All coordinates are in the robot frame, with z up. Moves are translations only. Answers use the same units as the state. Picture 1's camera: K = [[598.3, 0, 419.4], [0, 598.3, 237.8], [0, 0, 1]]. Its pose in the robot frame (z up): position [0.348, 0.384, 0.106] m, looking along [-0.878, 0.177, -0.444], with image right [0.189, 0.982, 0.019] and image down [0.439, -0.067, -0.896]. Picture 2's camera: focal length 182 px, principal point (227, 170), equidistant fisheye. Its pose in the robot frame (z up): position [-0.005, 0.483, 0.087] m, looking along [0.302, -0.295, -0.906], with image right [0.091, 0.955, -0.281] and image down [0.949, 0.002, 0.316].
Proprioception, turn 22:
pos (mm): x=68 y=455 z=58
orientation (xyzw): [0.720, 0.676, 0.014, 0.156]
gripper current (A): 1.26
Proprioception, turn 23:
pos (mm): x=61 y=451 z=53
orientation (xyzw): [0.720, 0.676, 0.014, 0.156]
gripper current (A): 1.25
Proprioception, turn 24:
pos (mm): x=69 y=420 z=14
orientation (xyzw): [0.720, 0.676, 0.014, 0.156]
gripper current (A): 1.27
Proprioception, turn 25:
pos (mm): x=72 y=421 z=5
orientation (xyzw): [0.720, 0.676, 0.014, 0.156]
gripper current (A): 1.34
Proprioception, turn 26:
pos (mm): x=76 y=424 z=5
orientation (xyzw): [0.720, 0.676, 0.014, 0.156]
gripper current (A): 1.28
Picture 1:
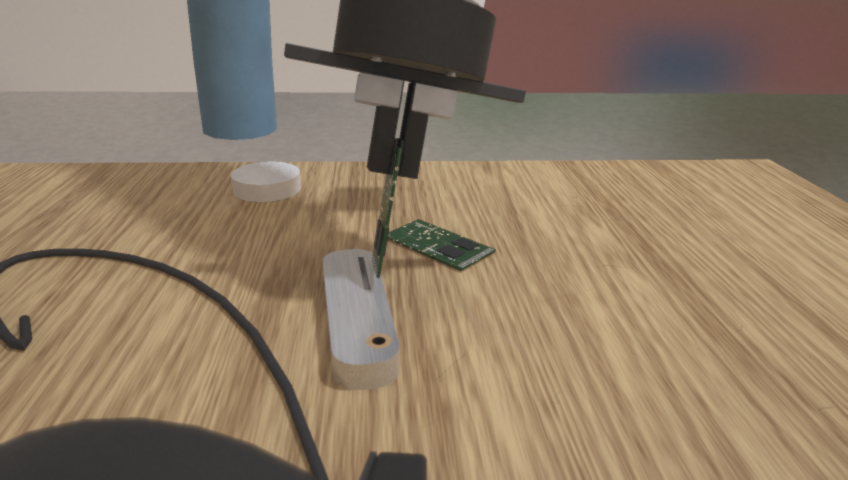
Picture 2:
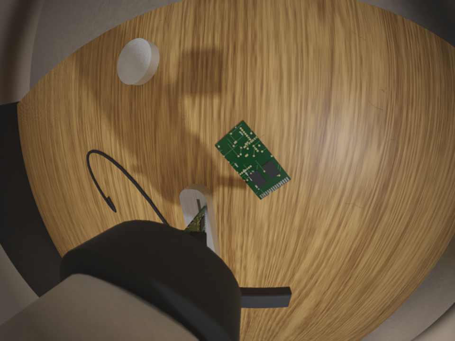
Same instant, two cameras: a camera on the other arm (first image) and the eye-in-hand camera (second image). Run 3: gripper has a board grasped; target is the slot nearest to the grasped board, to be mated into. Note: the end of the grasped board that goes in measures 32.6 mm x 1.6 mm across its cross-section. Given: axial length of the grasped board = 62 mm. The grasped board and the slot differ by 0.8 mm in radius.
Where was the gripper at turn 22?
x=68 y=455 z=58
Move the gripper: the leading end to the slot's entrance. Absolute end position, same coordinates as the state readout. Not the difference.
x=71 y=419 z=1
